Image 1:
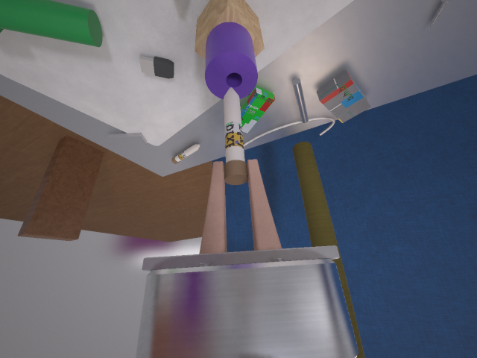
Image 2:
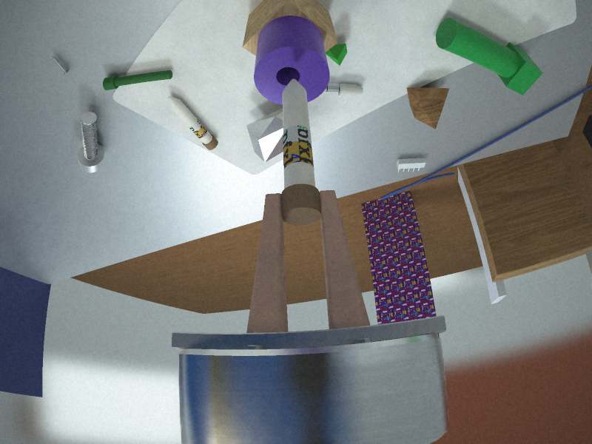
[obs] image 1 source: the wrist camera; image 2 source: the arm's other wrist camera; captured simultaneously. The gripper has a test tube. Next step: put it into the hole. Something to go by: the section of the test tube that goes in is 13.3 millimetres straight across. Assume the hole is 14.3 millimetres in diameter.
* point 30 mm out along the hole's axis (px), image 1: (236, 105)
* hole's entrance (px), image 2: (288, 76)
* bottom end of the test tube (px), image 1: (231, 89)
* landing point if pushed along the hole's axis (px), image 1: (230, 82)
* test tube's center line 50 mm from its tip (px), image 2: (297, 145)
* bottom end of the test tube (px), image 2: (293, 81)
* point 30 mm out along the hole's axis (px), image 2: (289, 109)
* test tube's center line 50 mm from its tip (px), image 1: (233, 134)
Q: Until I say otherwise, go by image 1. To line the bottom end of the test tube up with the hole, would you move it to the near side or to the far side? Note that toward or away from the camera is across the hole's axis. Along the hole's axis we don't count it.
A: near side
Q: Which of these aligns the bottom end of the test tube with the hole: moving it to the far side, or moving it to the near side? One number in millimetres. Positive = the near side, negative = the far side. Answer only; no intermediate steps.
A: 2.2
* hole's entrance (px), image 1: (234, 80)
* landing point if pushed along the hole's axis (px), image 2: (293, 73)
